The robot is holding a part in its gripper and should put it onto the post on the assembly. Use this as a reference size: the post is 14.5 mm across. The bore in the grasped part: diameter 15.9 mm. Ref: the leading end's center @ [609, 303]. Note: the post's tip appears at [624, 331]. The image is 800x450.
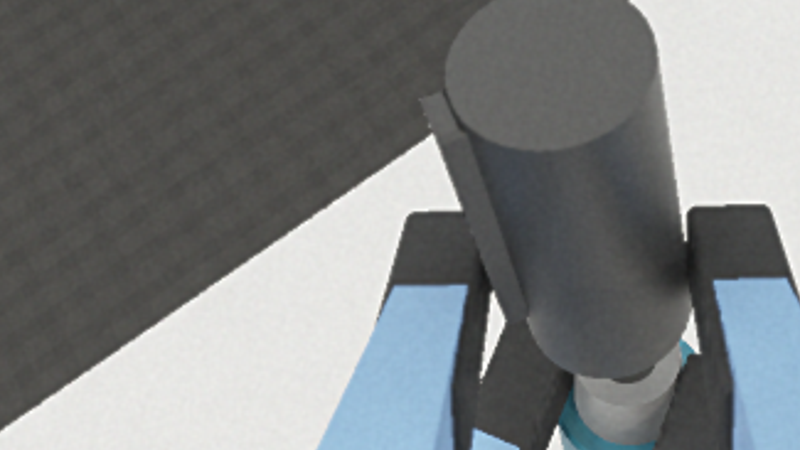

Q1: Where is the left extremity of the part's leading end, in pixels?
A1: [527, 314]
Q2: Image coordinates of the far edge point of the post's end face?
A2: [623, 314]
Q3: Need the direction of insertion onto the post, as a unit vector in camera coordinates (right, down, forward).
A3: [0.06, 0.62, 0.78]
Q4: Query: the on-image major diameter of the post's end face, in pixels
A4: 37 px
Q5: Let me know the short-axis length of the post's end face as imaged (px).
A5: 33 px
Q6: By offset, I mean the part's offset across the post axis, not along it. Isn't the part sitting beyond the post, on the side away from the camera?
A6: No
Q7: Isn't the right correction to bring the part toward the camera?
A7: No
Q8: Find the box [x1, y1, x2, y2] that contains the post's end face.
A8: [606, 314, 643, 348]
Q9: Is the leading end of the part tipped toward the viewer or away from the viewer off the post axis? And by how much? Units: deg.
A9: 0°
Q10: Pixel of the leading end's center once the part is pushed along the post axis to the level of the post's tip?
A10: [614, 349]
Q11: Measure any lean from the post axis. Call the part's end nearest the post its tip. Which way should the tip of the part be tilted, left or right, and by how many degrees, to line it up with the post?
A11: Left, 3 degrees
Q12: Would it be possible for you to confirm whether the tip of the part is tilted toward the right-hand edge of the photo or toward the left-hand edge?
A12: It is tilted toward the right-hand edge.
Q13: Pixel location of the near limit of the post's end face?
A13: [626, 347]
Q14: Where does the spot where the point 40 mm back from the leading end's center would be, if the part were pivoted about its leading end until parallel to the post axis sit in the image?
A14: [583, 81]
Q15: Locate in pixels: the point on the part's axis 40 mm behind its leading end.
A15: [556, 85]
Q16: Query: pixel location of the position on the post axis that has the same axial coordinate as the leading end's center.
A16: [620, 284]
